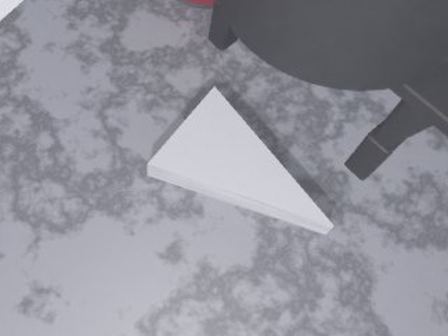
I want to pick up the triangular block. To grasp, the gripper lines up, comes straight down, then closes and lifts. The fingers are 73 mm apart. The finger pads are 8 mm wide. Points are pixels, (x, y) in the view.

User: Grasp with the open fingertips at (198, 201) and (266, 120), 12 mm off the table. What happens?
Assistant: It's held firmly, and lifts cleanly.
